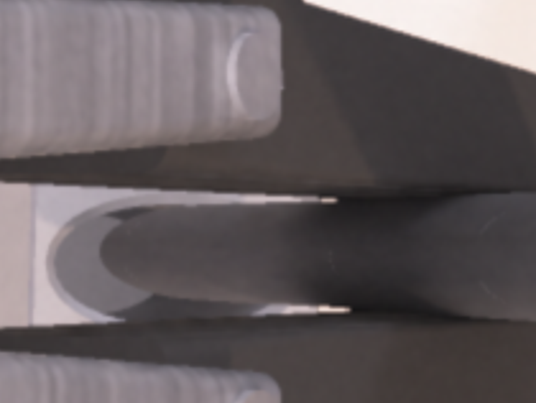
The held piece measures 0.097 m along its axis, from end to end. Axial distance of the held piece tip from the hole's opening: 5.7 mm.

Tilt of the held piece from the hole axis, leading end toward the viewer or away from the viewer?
Toward

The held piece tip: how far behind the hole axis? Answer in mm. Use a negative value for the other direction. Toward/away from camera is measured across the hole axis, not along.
0.4

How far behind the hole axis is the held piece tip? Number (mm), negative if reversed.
0.4

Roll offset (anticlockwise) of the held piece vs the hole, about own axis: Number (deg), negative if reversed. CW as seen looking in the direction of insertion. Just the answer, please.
1

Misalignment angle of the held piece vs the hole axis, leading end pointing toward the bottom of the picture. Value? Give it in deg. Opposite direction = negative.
0

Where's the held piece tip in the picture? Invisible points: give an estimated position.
x=205, y=251

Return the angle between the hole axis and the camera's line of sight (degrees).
18°

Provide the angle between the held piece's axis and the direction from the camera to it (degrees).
20°

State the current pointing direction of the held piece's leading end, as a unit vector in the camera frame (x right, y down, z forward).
[-0.56, -0.01, 0.83]

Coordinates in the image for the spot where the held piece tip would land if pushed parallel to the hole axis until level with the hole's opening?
x=185, y=252
